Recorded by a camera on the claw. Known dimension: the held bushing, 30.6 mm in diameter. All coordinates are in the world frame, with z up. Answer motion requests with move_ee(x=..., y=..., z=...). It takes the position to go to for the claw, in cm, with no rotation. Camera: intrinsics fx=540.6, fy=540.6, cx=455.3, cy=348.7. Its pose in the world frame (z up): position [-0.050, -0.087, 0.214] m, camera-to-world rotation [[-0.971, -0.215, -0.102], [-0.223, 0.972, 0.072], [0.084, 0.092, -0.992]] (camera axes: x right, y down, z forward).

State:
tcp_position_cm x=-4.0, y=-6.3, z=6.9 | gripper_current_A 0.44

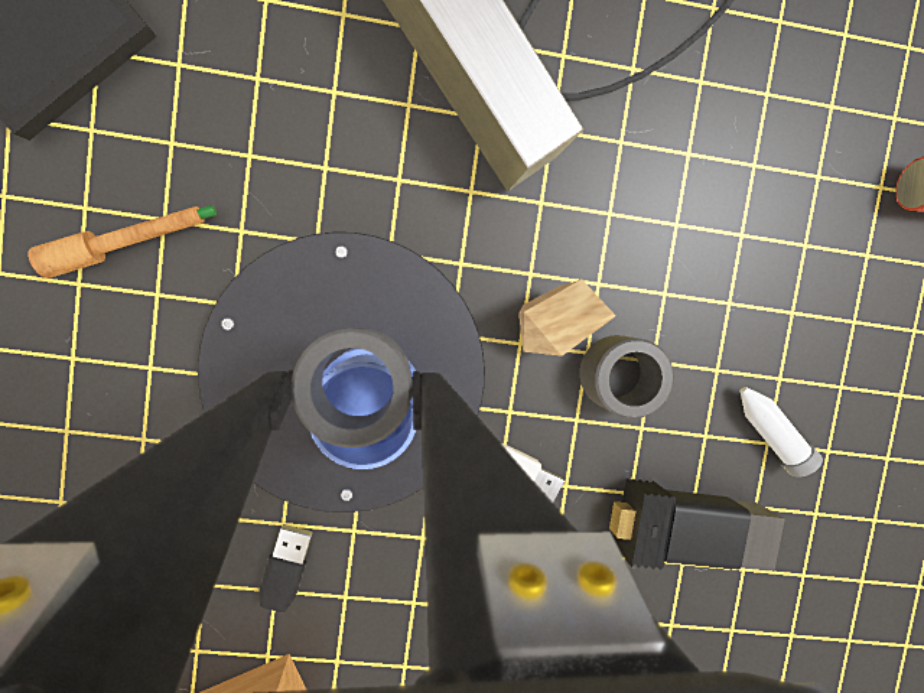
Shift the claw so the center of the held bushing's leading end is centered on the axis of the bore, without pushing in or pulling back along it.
move_ee(x=-4.3, y=-5.0, z=6.9)
